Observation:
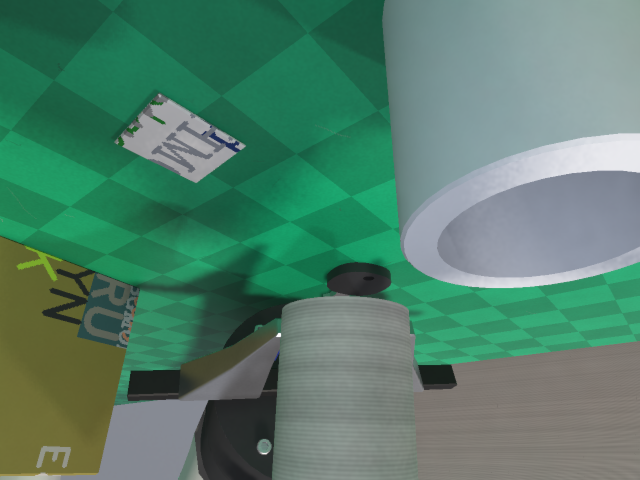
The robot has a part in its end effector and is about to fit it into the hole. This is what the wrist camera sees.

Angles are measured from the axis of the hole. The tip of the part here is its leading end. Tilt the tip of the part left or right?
Left
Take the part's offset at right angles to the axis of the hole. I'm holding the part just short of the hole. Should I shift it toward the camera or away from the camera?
I should shift it toward the camera.
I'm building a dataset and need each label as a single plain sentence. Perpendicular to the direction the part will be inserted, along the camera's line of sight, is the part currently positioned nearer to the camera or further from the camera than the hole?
It is positioned further from the camera.
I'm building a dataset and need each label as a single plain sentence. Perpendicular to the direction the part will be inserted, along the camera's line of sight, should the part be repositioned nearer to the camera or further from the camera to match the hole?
It should be repositioned nearer to the camera.
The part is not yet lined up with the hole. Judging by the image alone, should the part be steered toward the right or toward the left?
Toward the right
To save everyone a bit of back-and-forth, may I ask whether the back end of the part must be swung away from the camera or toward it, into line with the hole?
Toward
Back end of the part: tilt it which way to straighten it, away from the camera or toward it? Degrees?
Toward the camera, 5°
